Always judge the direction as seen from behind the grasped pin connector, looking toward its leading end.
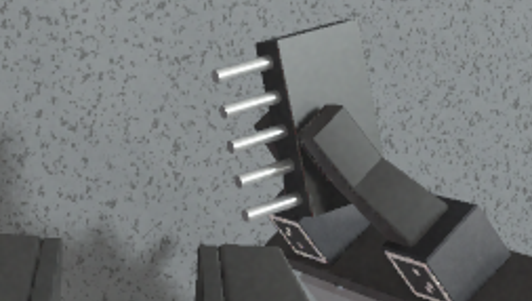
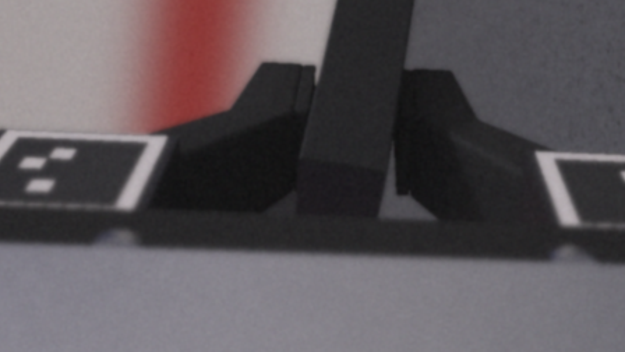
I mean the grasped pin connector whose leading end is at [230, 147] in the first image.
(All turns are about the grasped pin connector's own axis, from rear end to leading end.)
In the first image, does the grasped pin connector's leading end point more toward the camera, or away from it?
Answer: Toward
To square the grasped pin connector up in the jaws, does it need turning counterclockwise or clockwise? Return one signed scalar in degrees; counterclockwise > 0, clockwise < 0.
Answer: +7
